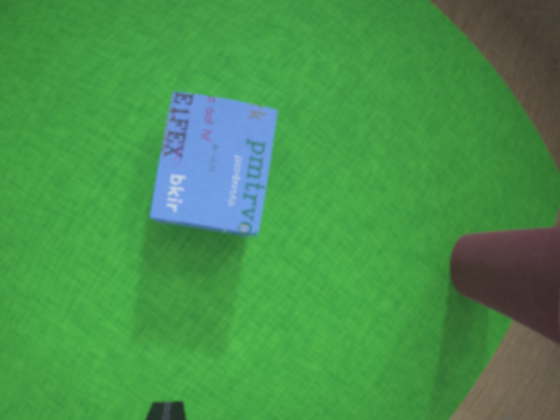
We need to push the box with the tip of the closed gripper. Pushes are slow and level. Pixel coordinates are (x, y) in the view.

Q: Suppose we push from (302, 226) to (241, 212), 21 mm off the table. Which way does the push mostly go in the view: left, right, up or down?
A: left

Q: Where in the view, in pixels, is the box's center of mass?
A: (213, 166)

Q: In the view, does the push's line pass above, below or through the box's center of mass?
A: Below it

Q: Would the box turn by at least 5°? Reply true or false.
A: true
